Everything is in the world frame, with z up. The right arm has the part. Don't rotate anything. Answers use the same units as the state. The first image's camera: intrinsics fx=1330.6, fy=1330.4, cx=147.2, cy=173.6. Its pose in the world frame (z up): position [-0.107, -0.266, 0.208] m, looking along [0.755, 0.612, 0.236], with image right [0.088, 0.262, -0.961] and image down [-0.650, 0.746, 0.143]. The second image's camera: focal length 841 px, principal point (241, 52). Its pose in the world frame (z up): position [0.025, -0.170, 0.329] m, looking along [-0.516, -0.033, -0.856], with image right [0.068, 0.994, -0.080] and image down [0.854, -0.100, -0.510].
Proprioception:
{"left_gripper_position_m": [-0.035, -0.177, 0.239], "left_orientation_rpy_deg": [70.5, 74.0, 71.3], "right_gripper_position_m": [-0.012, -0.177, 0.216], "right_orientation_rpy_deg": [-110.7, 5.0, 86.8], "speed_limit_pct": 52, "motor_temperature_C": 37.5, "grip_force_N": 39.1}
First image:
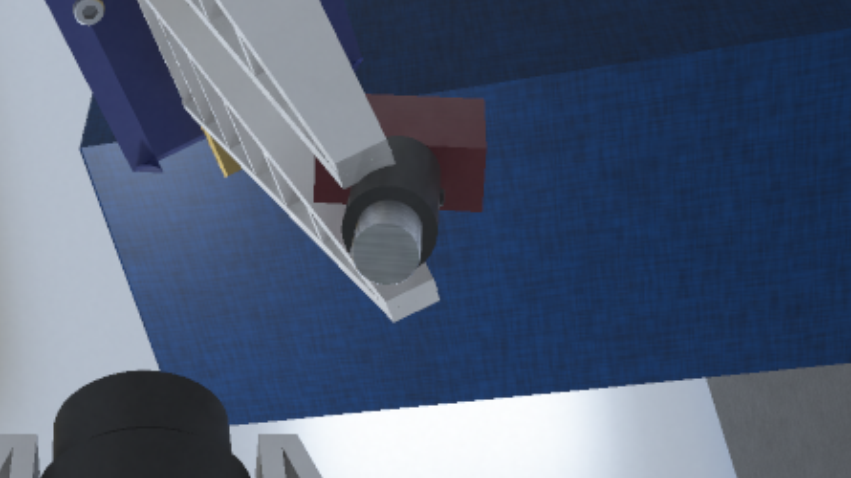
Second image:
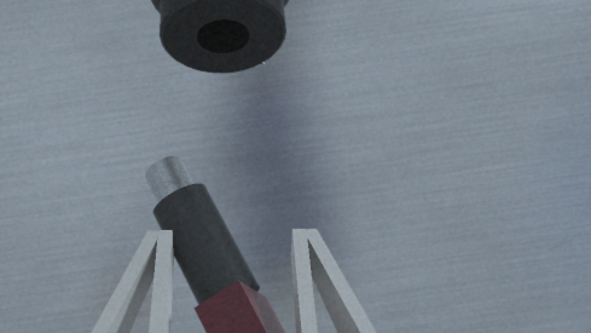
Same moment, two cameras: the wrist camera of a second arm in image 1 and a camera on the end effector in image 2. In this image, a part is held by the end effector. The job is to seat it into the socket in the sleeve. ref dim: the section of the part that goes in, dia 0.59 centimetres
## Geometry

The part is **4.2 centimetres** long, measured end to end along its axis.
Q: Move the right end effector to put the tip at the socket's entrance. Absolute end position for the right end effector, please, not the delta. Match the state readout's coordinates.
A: [-0.018, -0.165, 0.240]
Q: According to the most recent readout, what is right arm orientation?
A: [-110.7, 5.0, 86.8]
